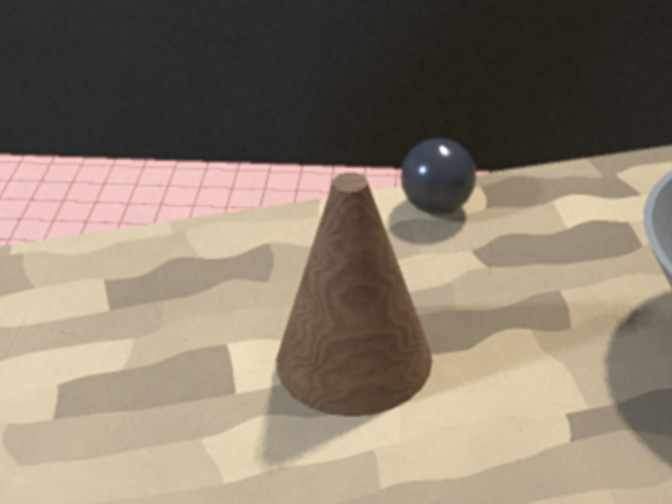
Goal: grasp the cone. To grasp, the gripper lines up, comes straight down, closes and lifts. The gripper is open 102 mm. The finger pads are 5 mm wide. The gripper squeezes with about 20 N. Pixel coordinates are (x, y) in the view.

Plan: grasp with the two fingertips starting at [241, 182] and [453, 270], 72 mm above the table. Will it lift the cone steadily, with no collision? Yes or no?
Yes
